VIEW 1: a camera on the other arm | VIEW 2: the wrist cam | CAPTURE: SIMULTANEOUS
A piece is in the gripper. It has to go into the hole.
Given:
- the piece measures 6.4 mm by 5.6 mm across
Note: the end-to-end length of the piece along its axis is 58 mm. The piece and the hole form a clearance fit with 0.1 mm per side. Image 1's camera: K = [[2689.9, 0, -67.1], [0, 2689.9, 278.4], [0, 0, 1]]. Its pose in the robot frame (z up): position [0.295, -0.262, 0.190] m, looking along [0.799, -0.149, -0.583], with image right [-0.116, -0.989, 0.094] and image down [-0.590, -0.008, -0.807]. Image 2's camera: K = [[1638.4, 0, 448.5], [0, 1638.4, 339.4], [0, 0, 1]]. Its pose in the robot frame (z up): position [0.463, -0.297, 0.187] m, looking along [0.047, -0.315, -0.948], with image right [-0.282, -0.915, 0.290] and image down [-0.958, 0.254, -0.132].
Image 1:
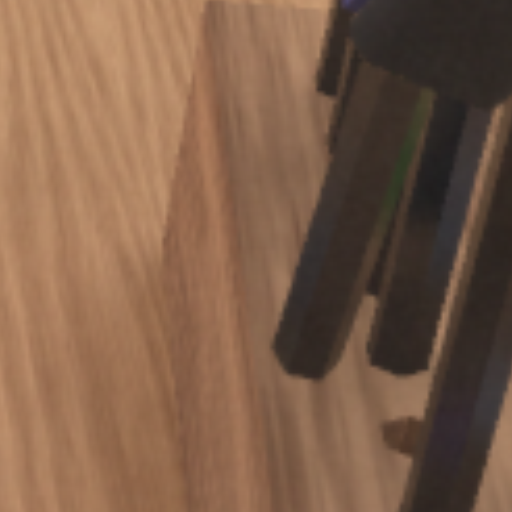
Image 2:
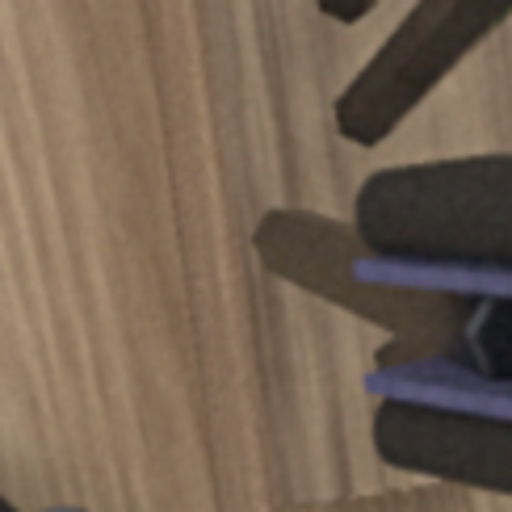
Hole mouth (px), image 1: (413, 437)
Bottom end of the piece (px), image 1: (305, 356)
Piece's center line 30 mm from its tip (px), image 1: (376, 142)
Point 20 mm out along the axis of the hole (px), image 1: (458, 264)
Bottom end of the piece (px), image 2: (284, 239)
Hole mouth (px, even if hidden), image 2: (384, 239)
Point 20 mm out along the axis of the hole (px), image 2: (443, 195)
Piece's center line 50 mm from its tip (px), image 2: (471, 314)
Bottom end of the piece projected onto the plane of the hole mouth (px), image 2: (266, 256)
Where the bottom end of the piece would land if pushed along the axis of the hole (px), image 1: (288, 429)
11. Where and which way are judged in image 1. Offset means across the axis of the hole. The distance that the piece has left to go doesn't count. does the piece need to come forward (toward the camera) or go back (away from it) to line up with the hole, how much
back, 3.3 mm
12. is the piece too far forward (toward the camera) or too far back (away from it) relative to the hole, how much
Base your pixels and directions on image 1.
too far forward, 3.3 mm
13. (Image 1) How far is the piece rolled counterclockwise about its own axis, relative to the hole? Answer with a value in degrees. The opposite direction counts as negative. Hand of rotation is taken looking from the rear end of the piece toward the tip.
23
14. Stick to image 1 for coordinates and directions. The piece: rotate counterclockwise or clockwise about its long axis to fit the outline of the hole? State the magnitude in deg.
Clockwise, 23 deg
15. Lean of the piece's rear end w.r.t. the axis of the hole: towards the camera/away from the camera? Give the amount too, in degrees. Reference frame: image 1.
Towards, 16 deg
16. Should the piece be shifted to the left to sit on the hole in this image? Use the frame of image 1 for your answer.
No
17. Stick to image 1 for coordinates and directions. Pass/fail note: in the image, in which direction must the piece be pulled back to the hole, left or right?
Right
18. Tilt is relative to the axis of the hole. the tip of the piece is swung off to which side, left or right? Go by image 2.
left
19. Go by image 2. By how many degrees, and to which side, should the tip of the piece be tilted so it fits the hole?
3° to the right
